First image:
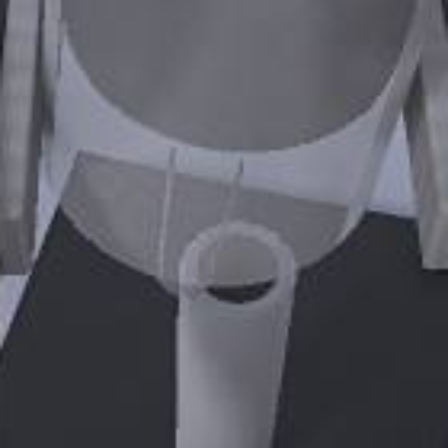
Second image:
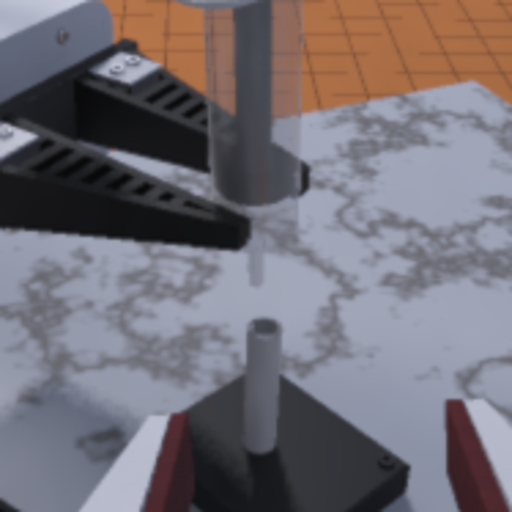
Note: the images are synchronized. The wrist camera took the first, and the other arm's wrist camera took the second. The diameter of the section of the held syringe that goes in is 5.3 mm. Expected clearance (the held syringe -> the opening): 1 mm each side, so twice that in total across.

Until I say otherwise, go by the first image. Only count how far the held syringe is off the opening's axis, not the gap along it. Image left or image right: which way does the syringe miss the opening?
Image left
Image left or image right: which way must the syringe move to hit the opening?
Image right
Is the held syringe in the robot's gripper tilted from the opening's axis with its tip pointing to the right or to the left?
left
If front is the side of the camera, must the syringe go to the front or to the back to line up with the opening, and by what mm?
To the back, 6.6 mm.
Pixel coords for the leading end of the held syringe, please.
(184, 274)
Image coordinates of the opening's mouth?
(237, 268)
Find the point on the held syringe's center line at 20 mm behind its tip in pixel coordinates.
(210, 140)
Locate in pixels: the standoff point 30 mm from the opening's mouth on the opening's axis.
(252, 70)
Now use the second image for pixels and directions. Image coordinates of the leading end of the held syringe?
(256, 282)
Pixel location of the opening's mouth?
(265, 326)
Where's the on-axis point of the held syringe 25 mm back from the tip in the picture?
(255, 211)
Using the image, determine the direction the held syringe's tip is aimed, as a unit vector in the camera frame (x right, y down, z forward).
[0.02, 0.79, 0.61]
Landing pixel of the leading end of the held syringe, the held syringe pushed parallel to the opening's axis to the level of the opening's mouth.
(255, 311)
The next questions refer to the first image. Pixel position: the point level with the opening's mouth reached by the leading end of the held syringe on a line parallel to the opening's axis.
(183, 330)
